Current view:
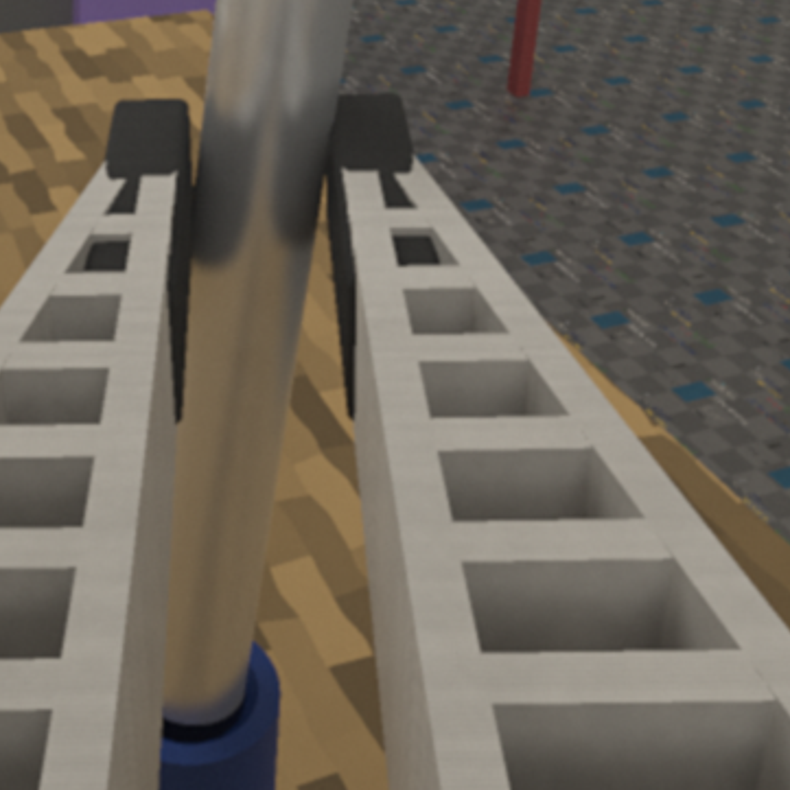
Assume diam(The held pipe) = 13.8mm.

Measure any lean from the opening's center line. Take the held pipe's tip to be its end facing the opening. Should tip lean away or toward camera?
away

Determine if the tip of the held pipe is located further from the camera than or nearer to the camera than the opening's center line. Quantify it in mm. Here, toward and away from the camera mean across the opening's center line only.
0 mm

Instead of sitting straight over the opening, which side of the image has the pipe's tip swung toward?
Left

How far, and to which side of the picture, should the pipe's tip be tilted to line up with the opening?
5° to the right

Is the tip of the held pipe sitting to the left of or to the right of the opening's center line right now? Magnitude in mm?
0 mm
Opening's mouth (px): x=190, y=688
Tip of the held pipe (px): x=190, y=682
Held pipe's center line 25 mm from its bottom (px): x=212, y=519
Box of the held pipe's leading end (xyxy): [135, 643, 244, 724]
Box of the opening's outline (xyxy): [133, 645, 246, 734]
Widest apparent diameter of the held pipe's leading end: 109 px
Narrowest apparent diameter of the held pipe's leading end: 80 px
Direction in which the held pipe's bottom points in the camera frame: [-0.12, 0.92, 0.37]
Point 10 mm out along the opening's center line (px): x=191, y=628
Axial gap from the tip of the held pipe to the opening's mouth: 1 mm
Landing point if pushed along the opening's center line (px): x=190, y=687
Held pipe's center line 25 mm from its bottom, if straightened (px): x=192, y=527
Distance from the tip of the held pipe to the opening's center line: 0 mm
